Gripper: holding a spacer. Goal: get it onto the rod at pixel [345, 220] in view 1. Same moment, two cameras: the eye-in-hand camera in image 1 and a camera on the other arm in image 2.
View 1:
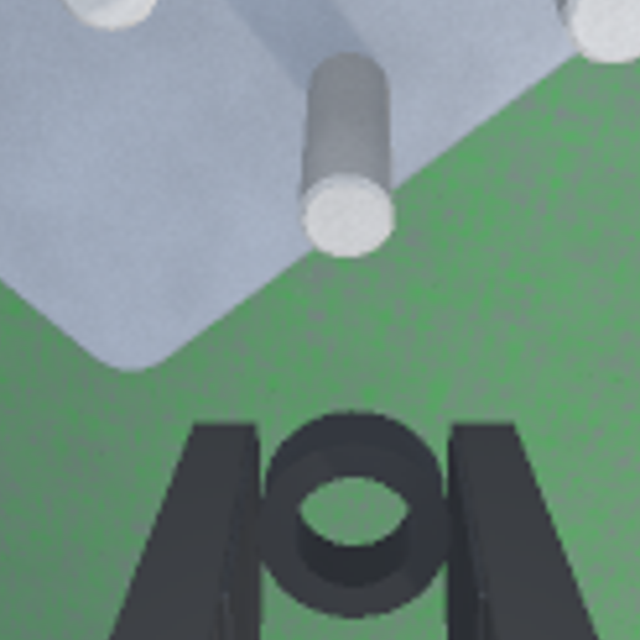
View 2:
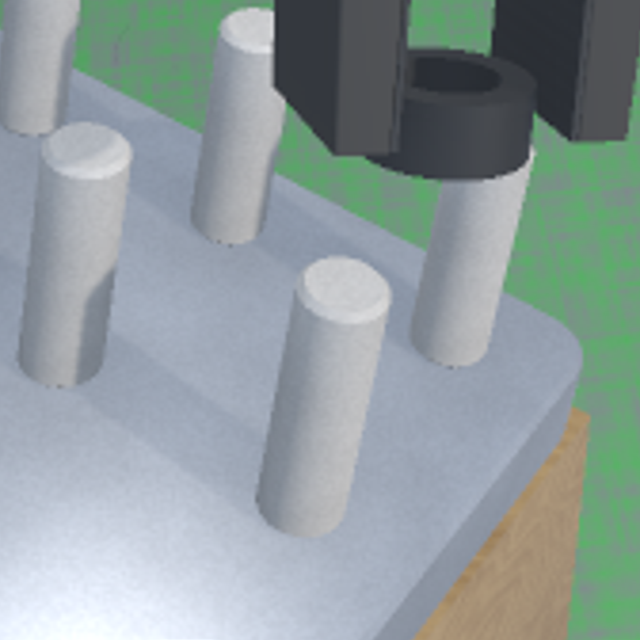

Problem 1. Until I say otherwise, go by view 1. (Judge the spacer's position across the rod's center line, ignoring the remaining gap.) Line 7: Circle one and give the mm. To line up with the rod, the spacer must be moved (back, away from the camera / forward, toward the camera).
Forward, toward the camera, 14.9 mm
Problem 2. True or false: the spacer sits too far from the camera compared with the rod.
True
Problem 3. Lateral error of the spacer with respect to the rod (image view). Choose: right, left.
Right
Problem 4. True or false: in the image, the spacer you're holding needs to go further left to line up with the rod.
True
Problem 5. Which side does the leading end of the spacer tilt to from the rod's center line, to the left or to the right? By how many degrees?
0.2° left
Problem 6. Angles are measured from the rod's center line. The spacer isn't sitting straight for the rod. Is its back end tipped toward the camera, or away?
Toward
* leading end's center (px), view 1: (353, 493)
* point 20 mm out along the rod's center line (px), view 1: (343, 318)
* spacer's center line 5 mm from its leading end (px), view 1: (353, 516)
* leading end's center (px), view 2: (440, 148)
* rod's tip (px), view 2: (344, 284)
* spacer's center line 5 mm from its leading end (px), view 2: (444, 104)
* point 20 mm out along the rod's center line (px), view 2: (371, 151)
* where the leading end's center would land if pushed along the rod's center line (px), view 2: (391, 369)
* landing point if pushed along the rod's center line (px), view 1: (355, 319)
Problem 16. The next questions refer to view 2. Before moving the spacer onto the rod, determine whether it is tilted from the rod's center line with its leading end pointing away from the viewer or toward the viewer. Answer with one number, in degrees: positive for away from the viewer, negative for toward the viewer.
-14.6
